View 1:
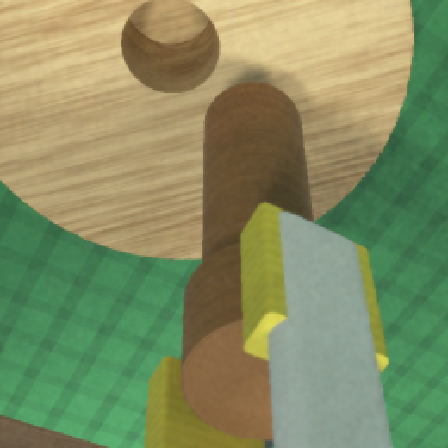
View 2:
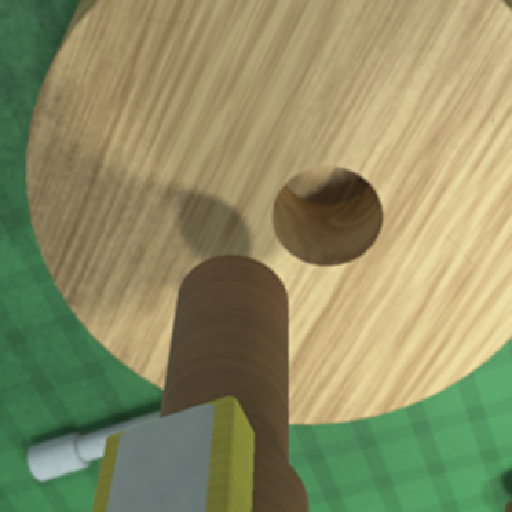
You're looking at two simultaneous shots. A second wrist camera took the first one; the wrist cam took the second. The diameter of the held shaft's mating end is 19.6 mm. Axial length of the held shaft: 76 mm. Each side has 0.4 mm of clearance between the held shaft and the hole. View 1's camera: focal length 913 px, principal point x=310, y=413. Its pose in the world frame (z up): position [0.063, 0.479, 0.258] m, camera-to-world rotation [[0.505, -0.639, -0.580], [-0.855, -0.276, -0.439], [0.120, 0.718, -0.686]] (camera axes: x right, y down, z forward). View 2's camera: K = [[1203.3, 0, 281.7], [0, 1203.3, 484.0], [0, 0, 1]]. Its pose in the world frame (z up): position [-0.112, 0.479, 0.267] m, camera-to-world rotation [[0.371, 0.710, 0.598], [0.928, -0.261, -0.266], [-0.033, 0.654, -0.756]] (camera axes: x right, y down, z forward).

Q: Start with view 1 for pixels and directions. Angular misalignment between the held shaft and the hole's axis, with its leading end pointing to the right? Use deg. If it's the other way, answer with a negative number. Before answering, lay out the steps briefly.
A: Leading end at x=252, y=123
50 mm back along its center line: x=261, y=276
If it were straight, that would be at x=276, y=274
The difference has a component of 15.1 px to the left
At about 6.06 px/mm, that's 15.1 / 6.06 = 2.5 mm
Its rear end leans asin(2.5 / 50) = 3° that way, so its leading end points to the right
Answer: +3

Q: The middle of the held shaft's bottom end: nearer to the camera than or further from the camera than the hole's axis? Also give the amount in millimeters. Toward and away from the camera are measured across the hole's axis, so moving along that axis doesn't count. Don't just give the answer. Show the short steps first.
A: View 1: leading end at x=252, y=123, hole at x=170, y=47
View 2: leading end at x=233, y=299, hole at x=327, y=217
Let g be the gap along the axis, d the offset away from view 1's camera, and s the offset to the right in view 1
s ≈ 15.2 mm
In view 1 it looks 14.0 mm out along the axis: 0.41 g + 0.91 d - 0.08 s = 14.0
In view 2 it looks 14.0 mm out along the axis: 0.47 g - 0.54 d + 0.7 s = 14.0
Solving: g = 17.4 mm, d = 8.9 mm
Answer: 8.9 mm further

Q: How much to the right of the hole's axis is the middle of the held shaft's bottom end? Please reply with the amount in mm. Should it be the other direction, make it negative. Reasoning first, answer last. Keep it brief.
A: Leading end at x=252, y=123, hole at x=170, y=47
Gap along the axis ≈ 17.4 mm
Pushed straight in, it lands at x=246, y=83
Its miss has a component of 71.9 px to the right
Scale that way ≈ 4.74 px/mm
Offset = 71.9 / 4.74 = 15.2 mm
Answer: +15.2
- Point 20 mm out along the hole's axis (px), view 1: x=172, y=93
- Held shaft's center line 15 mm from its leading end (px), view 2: x=230, y=345
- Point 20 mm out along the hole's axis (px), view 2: x=326, y=275
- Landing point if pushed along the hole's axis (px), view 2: x=239, y=249

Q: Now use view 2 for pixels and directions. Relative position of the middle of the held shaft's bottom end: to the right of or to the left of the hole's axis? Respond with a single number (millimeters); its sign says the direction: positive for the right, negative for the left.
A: -15.8

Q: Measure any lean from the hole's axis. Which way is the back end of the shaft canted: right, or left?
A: It's canted right.

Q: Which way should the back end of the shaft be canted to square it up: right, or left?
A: It should be canted left.
